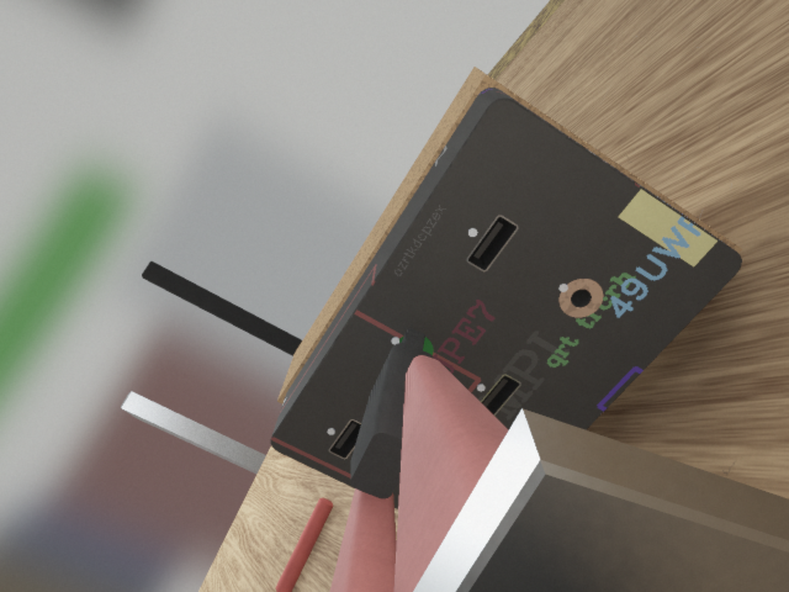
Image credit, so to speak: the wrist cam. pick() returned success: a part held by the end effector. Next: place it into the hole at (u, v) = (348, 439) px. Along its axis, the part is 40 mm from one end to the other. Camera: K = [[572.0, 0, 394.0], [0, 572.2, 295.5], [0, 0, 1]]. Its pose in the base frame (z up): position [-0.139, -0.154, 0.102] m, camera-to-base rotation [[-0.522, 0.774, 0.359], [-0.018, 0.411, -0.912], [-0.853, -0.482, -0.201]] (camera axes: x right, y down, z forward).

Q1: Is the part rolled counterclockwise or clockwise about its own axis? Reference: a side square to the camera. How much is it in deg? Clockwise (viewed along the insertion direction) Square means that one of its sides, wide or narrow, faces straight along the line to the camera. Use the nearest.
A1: clockwise, 12 degrees
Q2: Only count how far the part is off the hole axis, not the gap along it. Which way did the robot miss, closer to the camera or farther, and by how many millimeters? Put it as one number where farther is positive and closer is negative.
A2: -31 mm
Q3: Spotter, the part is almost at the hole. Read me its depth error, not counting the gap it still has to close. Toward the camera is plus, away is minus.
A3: +31 mm
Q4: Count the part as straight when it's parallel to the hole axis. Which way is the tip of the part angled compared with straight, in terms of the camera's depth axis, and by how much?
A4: Toward the camera, 3°
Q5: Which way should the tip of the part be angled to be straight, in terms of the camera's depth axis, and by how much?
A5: Away from the camera, 3°
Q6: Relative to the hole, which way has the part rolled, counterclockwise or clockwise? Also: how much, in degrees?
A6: counterclockwise, 10 degrees
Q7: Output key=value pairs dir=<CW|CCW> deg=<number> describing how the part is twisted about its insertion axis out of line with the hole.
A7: dir=CCW deg=10
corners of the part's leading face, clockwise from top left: x=408, y=326, x=426, y=333, x=407, y=370, x=390, y=364
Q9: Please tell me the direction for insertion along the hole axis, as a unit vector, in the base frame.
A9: [-0.03, -1.00, 0.00]
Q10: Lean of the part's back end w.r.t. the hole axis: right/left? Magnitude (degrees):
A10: left, 6 degrees
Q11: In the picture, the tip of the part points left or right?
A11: right
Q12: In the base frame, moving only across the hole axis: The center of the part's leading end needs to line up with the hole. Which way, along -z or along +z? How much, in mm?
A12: -z, 2 mm
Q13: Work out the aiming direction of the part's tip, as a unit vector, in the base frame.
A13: [-0.11, -0.99, -0.07]
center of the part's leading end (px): x=407, y=349
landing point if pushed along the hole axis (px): x=407, y=345
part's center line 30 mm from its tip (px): x=389, y=432
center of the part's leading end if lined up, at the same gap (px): x=347, y=443
